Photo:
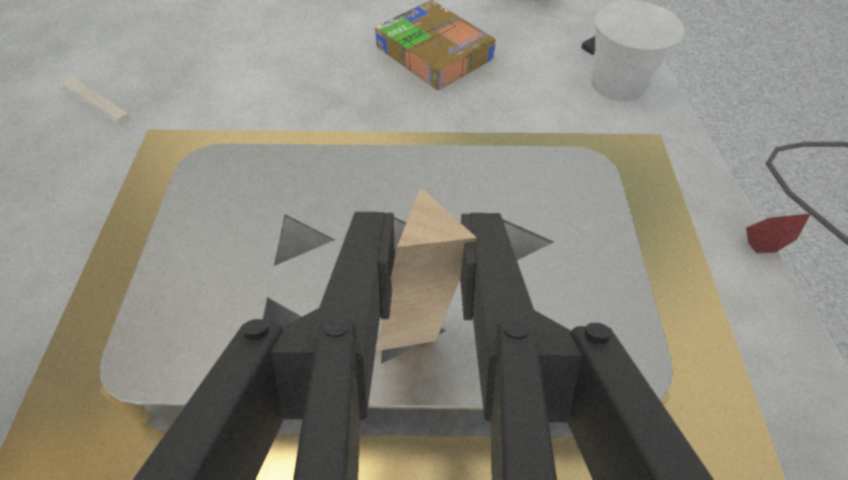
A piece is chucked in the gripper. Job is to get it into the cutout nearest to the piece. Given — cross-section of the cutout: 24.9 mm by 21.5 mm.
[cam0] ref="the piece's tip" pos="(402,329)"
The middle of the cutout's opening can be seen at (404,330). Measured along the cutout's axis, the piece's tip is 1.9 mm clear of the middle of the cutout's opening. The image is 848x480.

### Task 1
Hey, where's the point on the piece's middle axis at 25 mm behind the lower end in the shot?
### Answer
(412,292)
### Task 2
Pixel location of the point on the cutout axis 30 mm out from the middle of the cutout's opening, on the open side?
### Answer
(401,282)
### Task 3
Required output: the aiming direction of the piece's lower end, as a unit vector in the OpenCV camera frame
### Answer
[-0.15, 0.58, 0.80]
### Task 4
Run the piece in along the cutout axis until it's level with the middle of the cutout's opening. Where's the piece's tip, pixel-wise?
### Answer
(402,332)
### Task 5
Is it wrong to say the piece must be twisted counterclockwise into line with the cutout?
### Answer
No
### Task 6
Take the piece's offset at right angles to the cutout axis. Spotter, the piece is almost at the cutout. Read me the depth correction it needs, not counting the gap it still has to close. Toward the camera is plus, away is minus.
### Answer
-0.9 mm
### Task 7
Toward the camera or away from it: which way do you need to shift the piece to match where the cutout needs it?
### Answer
Away
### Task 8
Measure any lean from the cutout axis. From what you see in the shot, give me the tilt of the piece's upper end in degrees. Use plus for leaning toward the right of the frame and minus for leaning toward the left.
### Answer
8.7°
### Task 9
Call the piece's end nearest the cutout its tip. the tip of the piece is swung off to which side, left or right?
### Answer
left
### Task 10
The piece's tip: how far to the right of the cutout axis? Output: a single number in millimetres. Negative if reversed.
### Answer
-0.6
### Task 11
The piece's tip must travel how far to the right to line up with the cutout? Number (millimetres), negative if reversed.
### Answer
0.6
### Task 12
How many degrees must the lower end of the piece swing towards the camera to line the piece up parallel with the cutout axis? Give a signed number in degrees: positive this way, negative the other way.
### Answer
1.2
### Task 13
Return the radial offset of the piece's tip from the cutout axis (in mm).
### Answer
1.1
